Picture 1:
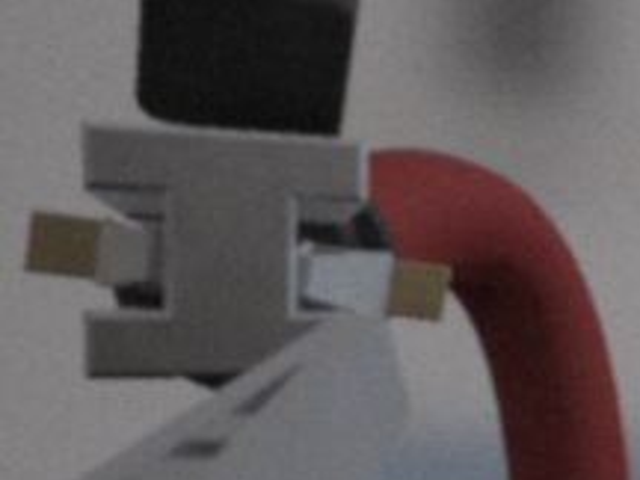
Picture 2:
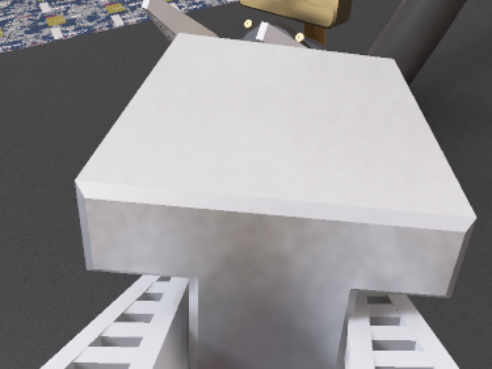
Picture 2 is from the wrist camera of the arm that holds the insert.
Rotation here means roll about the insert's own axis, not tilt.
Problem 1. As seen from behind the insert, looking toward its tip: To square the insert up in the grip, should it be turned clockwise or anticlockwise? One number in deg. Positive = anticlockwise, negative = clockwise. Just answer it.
+6.9
